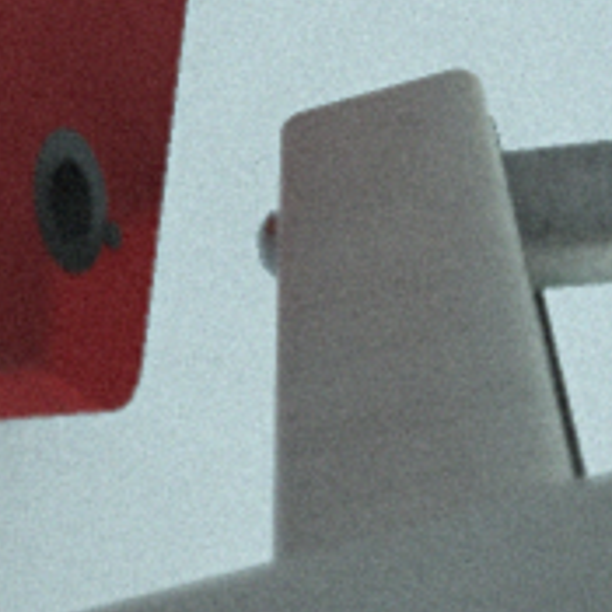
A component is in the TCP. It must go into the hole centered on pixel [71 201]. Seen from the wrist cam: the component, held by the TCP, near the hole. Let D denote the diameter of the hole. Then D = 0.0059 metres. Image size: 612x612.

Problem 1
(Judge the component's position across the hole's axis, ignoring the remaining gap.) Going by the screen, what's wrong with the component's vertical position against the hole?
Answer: It's low
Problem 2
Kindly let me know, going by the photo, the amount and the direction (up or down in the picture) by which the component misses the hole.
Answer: Down, 4.7 mm
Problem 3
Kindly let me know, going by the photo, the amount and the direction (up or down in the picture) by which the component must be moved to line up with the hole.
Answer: Up, 4.7 mm
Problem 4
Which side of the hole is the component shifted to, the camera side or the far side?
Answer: The far side, 19.1 mm.
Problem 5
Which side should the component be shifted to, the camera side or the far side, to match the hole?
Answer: The camera side, 19.1 mm.
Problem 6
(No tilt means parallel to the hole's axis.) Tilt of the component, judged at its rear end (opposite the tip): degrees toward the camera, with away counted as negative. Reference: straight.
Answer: -4°
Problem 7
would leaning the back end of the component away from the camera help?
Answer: no
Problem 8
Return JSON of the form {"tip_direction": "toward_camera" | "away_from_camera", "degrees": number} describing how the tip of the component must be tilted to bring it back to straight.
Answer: {"tip_direction": "away_from_camera", "degrees": 4}
